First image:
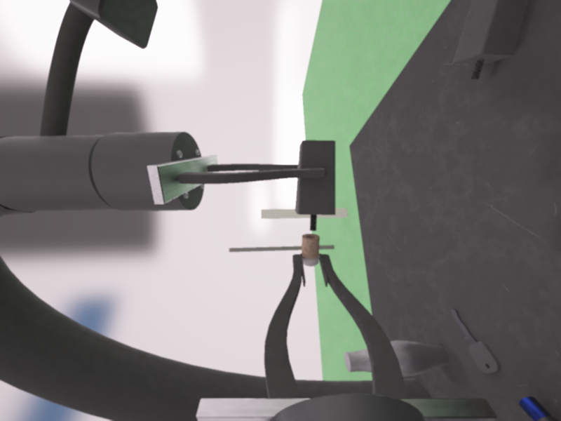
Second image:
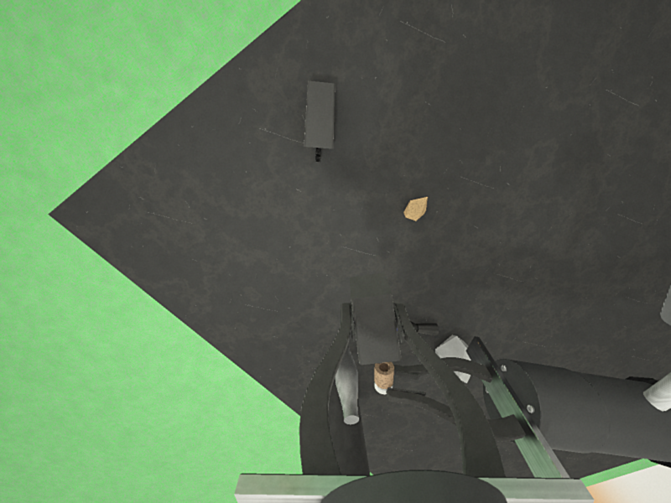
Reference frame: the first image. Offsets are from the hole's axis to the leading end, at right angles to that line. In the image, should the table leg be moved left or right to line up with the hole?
Left
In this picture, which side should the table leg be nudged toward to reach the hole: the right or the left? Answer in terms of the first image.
It should be nudged toward the left.
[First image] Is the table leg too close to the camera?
No.
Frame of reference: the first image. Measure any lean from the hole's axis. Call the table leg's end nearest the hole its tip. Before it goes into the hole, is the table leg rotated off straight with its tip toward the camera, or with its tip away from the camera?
It's rotated with its tip toward the camera.
